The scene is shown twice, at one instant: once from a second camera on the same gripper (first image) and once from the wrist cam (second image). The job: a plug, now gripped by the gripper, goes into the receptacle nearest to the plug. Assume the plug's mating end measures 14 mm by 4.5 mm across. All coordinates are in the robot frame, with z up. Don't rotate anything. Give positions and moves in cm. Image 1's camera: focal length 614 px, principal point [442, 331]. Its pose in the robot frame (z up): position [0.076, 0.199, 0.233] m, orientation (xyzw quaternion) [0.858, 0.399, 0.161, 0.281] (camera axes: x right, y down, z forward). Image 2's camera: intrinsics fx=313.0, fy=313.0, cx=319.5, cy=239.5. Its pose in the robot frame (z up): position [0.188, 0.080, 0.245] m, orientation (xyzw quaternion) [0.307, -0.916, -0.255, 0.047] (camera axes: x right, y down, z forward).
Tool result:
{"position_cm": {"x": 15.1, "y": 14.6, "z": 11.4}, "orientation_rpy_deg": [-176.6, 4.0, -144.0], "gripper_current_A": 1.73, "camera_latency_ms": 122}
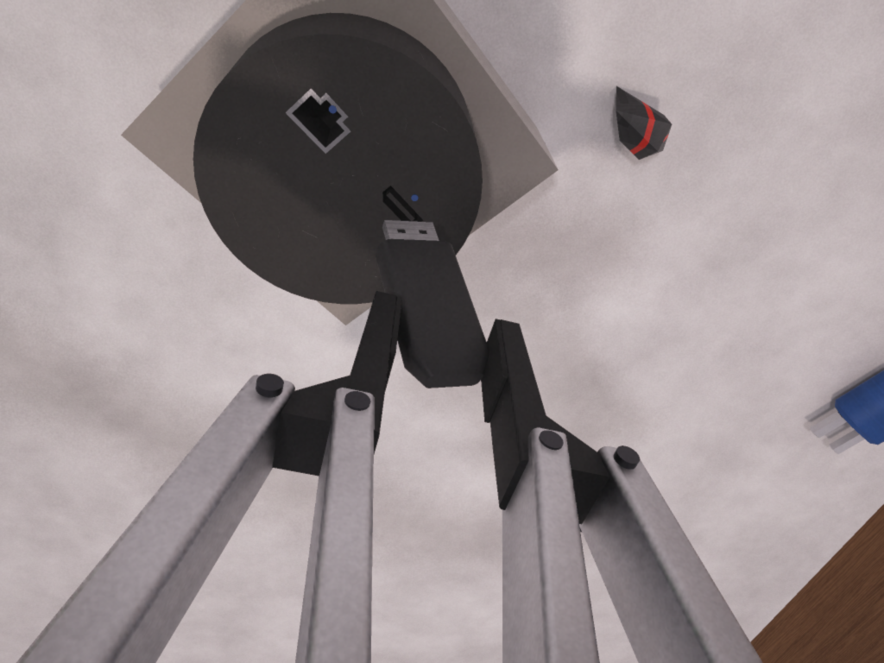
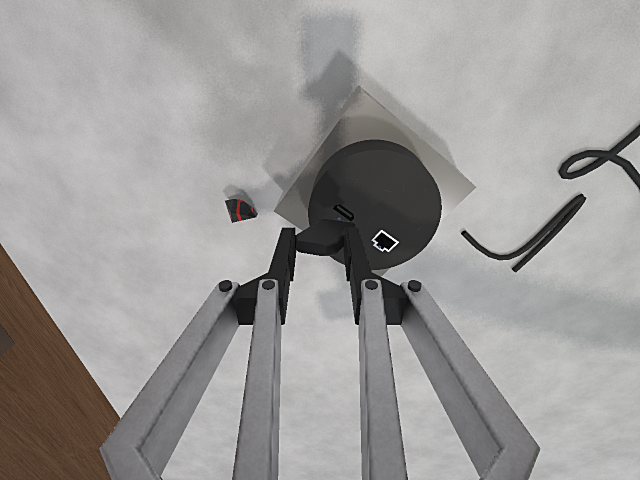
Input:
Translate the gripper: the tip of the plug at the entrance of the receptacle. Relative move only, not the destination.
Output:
{"x": 0.0, "y": -0.2, "z": -1.3}
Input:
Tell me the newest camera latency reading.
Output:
122 ms
